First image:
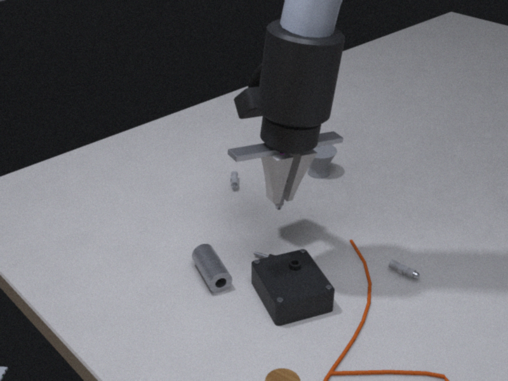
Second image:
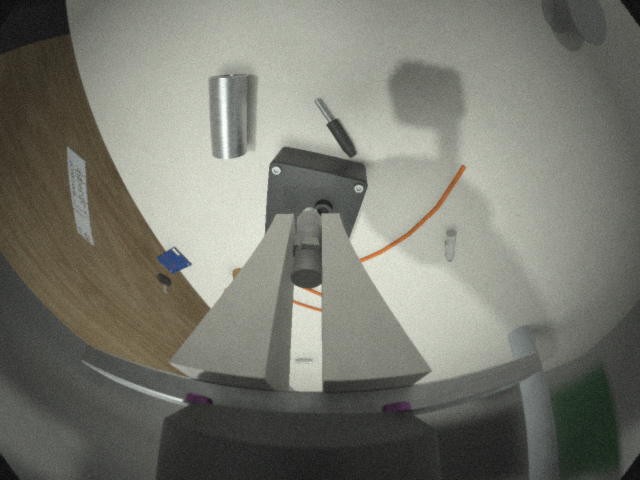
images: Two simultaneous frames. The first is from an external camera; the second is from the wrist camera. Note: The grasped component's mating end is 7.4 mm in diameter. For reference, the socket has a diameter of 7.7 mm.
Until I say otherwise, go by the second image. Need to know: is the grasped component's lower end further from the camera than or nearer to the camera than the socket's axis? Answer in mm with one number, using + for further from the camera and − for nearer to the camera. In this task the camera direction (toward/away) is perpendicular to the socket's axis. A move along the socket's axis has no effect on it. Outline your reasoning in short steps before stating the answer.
The second image: tip at (310, 212), socket at (322, 212)
The first image: tip at (278, 208), socket at (295, 262)
Let g be the gap along the axis, d the offset away from the second image's camera, and s the offset to the right in the second image
s ≈ -6.1 mm
In the second image it looks 1.0 mm out along the axis: 0.57 g + 0.82 d + 0.03 s = 1.0
In the first image it looks 53.8 mm out along the axis: 0.78 g - 0.56 d + 0.27 s = 53.8
Solving: g = 48.1 mm, d = -32.0 mm
Final answer: -32.0
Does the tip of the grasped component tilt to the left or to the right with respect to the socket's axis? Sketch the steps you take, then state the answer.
Tip at (310, 212)
30 mm back along its center line: (307, 270)
If it were straight, that would be at (296, 267)
The difference has a component of 11.5 px to the right
At about 3.23 px/mm, that's 11.5 / 3.23 = 3.6 mm
Its rear end leans asin(3.6 / 30) = 7° that way, so its tip points to the left
Final answer: left
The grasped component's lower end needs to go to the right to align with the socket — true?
yes
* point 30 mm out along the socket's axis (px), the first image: (296, 239)
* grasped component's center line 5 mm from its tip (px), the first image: (278, 204)
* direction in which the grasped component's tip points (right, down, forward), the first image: [-0.12, 0.86, 0.50]
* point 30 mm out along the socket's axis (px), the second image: (316, 243)
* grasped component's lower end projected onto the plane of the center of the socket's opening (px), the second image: (322, 165)
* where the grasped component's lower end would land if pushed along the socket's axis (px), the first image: (277, 246)
